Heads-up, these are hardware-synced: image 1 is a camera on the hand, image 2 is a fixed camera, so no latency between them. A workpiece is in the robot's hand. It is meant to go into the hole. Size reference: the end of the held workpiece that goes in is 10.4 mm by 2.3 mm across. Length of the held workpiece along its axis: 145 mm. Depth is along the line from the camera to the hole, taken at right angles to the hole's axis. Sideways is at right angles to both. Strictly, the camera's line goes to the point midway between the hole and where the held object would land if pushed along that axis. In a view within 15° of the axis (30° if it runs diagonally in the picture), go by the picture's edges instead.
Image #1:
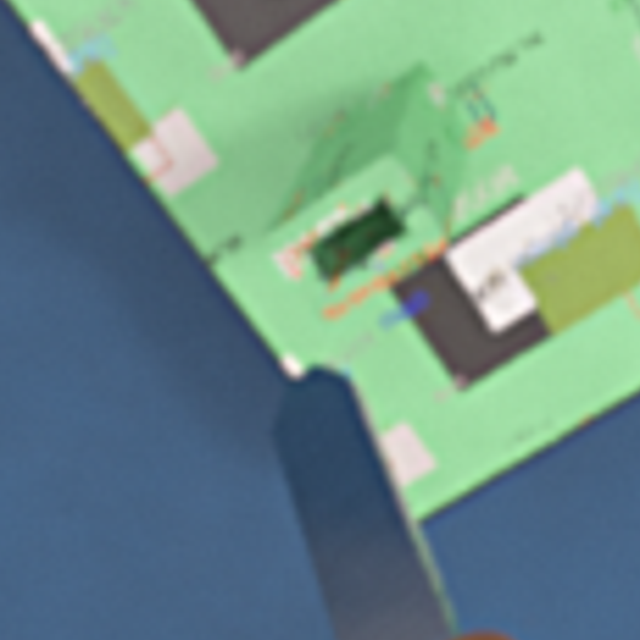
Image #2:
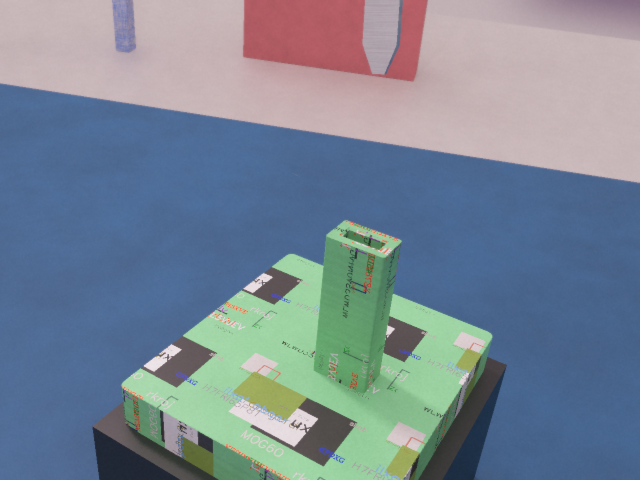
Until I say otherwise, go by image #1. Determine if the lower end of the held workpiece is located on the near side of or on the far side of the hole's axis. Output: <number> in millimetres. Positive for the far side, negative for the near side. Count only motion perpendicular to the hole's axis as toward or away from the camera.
-1.8
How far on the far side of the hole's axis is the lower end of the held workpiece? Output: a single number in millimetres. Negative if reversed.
-1.8
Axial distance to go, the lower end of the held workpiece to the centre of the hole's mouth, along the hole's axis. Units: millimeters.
54.2 mm
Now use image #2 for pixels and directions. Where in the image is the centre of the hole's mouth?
(364, 238)
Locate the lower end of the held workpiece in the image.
(379, 74)
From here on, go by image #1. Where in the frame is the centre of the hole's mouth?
(355, 242)
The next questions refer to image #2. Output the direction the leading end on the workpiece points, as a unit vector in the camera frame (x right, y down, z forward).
[-0.05, 0.97, 0.24]
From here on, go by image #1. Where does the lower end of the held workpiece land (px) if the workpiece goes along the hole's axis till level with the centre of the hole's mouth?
(358, 229)
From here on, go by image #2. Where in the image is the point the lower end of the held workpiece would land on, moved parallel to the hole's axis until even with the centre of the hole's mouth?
(358, 238)
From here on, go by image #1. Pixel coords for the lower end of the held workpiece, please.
(304, 376)
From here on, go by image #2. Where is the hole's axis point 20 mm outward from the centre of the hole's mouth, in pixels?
(371, 182)
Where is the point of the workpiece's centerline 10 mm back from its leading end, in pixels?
(381, 37)
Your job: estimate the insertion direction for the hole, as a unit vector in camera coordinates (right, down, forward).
[-0.08, 0.85, 0.51]
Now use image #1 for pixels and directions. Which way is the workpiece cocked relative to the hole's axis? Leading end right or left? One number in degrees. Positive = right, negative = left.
-17
